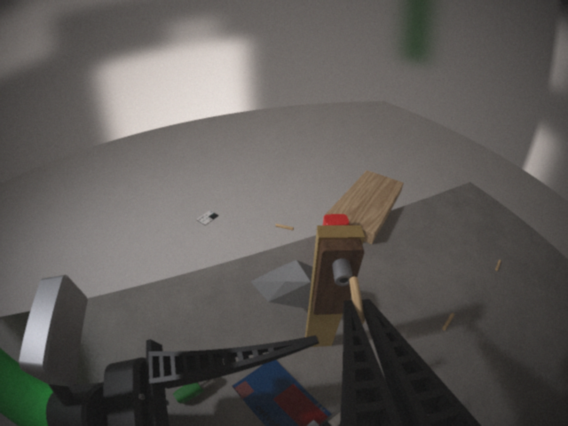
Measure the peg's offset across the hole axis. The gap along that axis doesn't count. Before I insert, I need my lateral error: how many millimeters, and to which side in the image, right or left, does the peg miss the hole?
5.6 mm, right

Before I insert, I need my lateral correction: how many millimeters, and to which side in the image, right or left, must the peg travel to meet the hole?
5.6 mm, left

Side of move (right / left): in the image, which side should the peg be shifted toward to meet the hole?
Left

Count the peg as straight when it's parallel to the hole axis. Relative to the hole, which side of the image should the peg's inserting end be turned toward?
Left

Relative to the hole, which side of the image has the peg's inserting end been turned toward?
Right

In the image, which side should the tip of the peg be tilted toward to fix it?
Left
